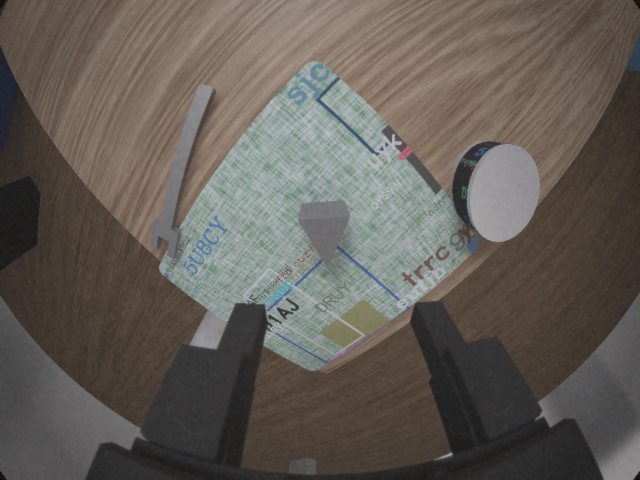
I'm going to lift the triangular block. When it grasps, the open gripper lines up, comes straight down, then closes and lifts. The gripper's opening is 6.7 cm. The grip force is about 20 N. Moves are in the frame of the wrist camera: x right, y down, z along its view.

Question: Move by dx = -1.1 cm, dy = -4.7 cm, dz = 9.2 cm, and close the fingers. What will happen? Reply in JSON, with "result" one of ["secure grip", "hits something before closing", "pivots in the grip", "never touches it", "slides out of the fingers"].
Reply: {"result": "secure grip"}
